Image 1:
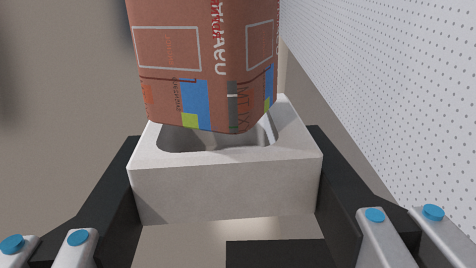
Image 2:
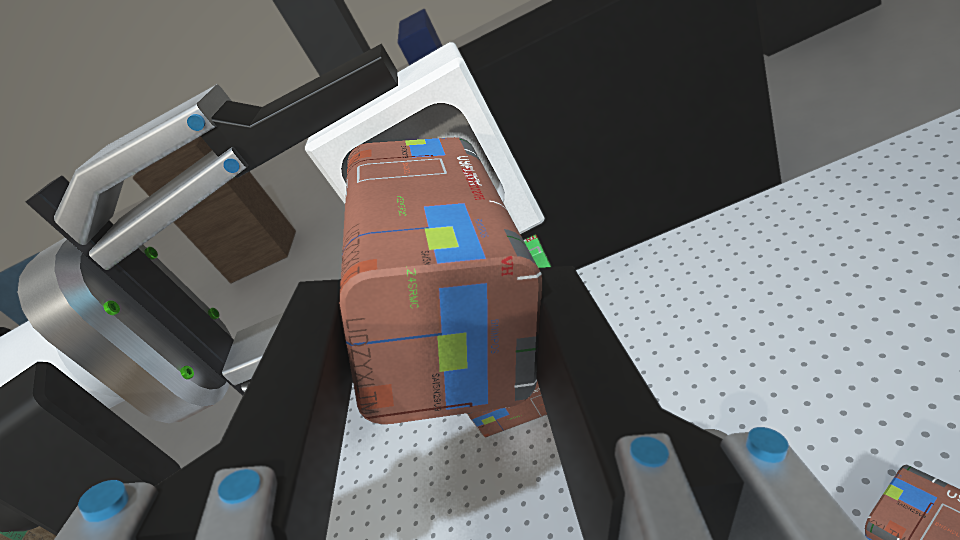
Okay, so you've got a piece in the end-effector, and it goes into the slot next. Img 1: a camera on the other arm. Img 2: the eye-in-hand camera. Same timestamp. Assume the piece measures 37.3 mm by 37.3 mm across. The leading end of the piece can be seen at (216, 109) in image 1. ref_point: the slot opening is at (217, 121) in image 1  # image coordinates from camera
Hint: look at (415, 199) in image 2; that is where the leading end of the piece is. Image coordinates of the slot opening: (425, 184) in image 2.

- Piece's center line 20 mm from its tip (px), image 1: (212, 51)
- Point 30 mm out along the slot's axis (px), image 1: (211, 39)
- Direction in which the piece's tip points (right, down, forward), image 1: [0.03, 0.90, 0.43]
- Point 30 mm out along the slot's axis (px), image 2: (431, 229)
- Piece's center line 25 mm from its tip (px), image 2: (423, 236)
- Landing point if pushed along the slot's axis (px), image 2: (414, 189)
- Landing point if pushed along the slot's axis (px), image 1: (217, 126)
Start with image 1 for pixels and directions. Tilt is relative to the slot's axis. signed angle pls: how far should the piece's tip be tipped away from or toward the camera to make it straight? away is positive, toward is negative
+3°
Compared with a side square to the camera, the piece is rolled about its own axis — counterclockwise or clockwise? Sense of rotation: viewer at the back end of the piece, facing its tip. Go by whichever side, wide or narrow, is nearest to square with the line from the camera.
Clockwise
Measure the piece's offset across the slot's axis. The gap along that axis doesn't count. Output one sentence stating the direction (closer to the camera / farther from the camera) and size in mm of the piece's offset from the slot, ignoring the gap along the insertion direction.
The piece is 3.9 mm closer to the camera.
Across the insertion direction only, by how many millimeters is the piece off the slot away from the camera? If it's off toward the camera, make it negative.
-3.9 mm
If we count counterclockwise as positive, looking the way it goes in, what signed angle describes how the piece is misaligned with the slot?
-27°
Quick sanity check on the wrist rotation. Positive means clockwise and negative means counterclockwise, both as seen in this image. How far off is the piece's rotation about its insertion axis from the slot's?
27°
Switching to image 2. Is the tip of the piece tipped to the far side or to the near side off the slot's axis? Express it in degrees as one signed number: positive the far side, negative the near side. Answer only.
1
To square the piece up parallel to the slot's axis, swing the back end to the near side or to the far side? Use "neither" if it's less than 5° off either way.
neither
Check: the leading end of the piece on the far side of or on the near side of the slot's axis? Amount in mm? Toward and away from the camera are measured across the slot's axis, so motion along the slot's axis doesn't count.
Far side, 1.5 mm
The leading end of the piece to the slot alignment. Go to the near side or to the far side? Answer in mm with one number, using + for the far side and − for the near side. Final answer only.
-1.5
